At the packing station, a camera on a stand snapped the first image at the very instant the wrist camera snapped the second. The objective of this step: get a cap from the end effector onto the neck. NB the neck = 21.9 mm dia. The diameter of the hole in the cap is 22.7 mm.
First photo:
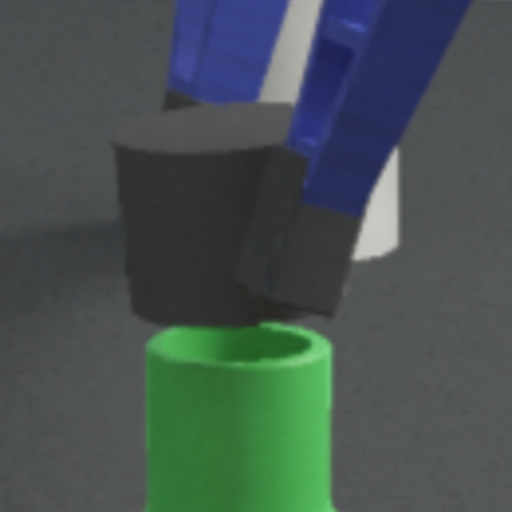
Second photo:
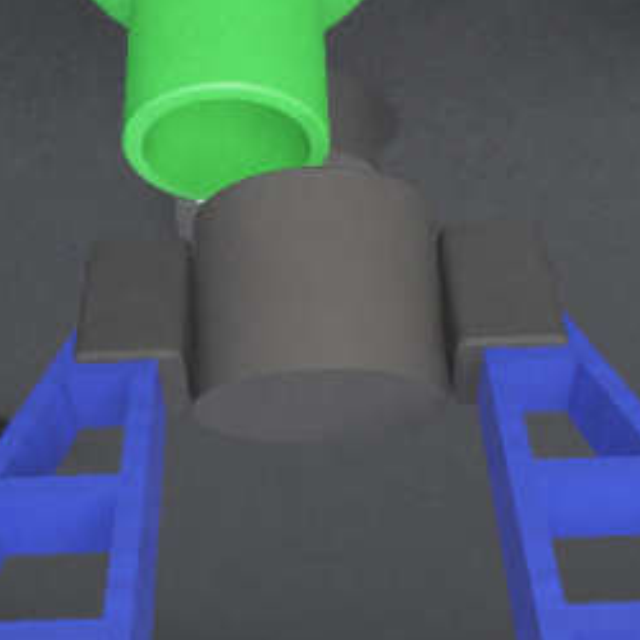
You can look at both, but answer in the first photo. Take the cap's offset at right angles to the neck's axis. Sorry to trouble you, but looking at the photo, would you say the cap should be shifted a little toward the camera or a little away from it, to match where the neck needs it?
away

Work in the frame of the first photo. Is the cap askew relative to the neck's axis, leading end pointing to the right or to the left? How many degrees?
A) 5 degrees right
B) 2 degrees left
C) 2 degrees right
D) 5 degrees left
A
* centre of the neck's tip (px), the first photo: (237, 343)
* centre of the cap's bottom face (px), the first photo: (239, 299)
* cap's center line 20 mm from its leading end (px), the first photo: (223, 130)
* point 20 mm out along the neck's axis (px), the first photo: (236, 177)
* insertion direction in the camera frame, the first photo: [-0.03, 0.94, 0.33]
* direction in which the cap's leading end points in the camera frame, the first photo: [0.06, 0.93, 0.36]
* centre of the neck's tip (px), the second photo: (226, 150)
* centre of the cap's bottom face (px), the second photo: (313, 222)
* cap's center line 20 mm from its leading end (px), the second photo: (320, 405)
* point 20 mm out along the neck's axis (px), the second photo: (226, 318)
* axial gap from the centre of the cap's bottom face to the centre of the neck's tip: 7.5 mm
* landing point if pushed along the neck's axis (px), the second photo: (311, 163)
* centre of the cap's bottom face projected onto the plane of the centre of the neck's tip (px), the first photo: (240, 363)

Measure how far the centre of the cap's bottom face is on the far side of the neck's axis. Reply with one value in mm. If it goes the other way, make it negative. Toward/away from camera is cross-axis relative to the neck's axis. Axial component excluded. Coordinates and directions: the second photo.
2.7

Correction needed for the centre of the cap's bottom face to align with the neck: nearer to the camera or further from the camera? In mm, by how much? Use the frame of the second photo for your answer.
nearer, 2.7 mm
